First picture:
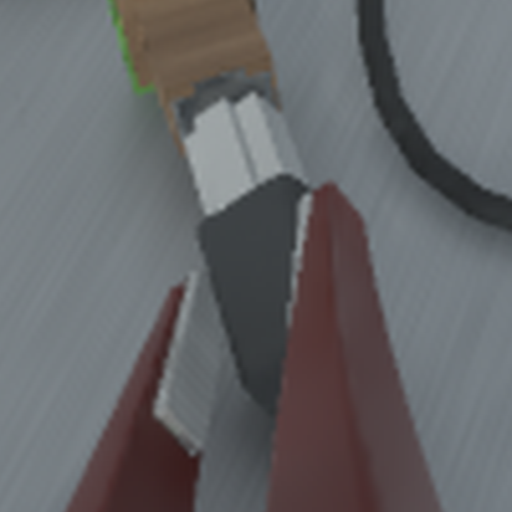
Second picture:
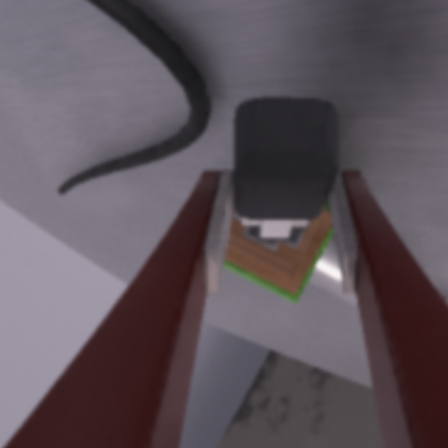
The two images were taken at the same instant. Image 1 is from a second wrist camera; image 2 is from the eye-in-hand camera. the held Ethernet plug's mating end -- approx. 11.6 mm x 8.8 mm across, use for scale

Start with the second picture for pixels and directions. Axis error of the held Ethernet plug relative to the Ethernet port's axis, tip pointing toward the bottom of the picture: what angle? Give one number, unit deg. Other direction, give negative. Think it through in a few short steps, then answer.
Tip at (274, 208)
30 mm back along its center line: (283, 157)
If it were straight, that would be at (273, 156)
The difference has a component of 0.7 px toward the bottom of the picture
At about 6.31 px/mm, that's 0.7 / 6.31 = 0.1 mm
Its back end leans asin(0.1 / 30) = 0° that way
Final answer: 0

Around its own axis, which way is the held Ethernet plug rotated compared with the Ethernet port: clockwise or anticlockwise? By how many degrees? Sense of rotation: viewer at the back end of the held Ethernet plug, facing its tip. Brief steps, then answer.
Across its tip, its midline runs from (243, 208) to (306, 209)
Matched to the Ethernet port, that would run from (246, 194) to (302, 223)
So it's rolled about 28° anticlockwise
Final answer: Anticlockwise, 28°

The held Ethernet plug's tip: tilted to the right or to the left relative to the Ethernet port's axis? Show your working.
Tip at (274, 208)
30 mm back along its center line: (283, 157)
If it were straight, that would be at (273, 156)
The difference has a component of 10.6 px to the right
At about 6.69 px/mm, that's 10.6 / 6.69 = 1.6 mm
Its back end leans asin(1.6 / 30) = 3° that way, so its tip points to the left
Final answer: Left
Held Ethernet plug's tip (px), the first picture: (232, 125)
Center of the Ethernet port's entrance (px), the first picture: (224, 107)
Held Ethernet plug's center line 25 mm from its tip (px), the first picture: (284, 281)
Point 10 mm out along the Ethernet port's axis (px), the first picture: (247, 162)
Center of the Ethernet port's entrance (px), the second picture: (274, 213)
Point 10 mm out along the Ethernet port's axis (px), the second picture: (274, 199)
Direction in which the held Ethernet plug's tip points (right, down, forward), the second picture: [-0.05, 0.45, 0.89]
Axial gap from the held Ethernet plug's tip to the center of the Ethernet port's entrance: 3.4 mm
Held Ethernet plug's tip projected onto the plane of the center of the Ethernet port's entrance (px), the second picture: (274, 213)
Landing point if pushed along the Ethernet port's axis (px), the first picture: (225, 107)

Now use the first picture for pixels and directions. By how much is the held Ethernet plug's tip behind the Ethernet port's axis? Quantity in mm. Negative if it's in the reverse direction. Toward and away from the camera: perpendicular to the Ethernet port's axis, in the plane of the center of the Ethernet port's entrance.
0.0
